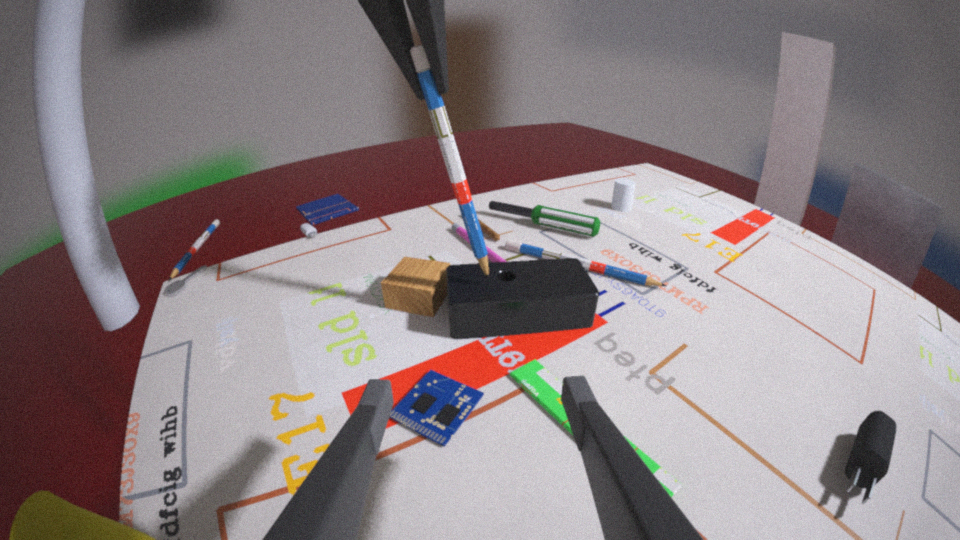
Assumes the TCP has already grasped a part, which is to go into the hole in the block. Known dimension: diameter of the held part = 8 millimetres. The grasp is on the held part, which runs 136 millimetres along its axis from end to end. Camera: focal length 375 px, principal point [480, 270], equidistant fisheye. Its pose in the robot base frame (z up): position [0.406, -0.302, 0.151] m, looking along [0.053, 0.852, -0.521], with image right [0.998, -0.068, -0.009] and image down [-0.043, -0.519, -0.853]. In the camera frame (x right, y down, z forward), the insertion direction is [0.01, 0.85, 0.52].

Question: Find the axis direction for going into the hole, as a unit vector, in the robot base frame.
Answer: [0.00, 0.00, -1.00]
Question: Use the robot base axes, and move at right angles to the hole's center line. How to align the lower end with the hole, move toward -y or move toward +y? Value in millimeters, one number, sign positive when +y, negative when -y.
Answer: +9.1
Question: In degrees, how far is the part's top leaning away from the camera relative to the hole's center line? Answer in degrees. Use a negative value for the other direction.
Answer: +1
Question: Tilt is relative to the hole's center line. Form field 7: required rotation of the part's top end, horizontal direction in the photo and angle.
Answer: Right, 15°
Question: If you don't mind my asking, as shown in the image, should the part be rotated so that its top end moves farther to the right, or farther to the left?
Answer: Its top end should move 15° farther to the right.
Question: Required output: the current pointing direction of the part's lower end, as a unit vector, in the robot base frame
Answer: [0.25, -0.05, -0.97]
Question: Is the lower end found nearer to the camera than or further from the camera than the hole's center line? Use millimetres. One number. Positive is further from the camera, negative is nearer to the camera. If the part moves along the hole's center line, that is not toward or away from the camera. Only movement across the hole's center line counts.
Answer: -10.4
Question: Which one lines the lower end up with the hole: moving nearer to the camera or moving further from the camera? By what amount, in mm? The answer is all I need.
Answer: Further, 10.4 mm
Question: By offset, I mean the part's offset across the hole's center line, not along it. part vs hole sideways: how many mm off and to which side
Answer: 10.6 mm, left
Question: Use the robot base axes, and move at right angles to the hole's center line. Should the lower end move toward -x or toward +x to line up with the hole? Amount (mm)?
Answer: +x, 11.8 mm
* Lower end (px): [488, 279]
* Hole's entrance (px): [506, 275]
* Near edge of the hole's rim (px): [506, 280]
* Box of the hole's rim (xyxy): [496, 270, 515, 280]
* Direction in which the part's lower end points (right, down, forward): [0.26, 0.84, 0.47]
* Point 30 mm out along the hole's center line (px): [507, 232]
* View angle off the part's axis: 60°
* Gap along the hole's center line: 3.6 mm
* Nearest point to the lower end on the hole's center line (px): [506, 270]
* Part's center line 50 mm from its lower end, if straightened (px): [488, 200]
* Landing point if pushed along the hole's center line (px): [488, 284]
